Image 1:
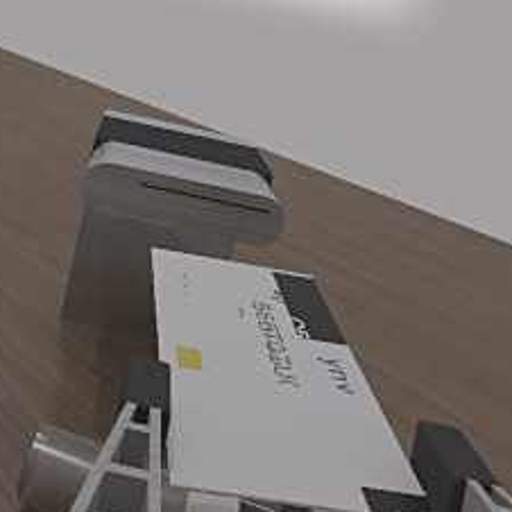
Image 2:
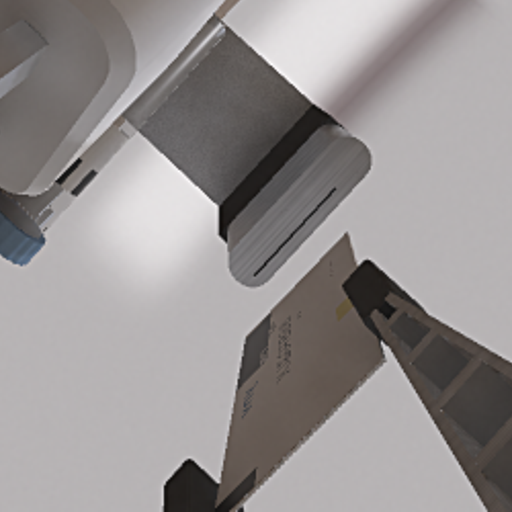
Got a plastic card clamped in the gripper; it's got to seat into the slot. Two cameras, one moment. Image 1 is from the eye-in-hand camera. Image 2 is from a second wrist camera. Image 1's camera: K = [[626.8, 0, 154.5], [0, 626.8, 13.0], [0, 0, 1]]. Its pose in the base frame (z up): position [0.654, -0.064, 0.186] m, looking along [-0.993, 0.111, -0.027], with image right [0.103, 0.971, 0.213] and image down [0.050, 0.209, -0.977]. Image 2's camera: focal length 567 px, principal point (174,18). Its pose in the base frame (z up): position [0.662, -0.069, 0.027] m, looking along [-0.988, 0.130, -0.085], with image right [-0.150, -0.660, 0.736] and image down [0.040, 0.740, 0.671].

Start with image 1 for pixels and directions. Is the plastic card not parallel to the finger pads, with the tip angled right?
no
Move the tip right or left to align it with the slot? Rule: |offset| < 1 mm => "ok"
left
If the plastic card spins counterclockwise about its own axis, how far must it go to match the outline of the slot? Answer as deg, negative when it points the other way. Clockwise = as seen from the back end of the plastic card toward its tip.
0
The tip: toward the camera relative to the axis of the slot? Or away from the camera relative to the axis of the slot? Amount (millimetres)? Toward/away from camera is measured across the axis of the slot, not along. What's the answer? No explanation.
away, 6 mm
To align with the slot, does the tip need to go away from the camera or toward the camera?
toward
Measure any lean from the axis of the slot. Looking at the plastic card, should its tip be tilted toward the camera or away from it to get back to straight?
away
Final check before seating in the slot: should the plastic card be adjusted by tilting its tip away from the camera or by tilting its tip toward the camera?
It should be adjusted by tilting its tip 8° away from the camera.
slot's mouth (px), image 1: (204,198)
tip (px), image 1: (232,262)
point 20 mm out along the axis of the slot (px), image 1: (208,215)
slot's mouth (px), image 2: (295,231)
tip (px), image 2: (296,285)
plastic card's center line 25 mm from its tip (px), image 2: (296,317)
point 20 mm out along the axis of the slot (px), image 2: (301,248)
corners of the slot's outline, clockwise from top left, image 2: (333,188), (335,190), (256,275), (254,273)
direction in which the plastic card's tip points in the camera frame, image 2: [0.21, 0.06, 0.98]
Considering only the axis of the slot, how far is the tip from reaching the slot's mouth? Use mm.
Unclear at this size: roughly 28 to 56 mm. A closer look would help.
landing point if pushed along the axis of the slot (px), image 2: (281,236)
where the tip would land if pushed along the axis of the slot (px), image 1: (216,208)
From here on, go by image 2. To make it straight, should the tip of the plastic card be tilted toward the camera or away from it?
The tip should be tilted 4° toward the camera.
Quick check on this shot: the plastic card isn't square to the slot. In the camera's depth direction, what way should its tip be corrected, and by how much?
Toward the camera, 4°
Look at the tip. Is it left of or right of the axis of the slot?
left
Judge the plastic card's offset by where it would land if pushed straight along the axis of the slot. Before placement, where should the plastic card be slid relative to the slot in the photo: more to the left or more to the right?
It should be slid more to the right.
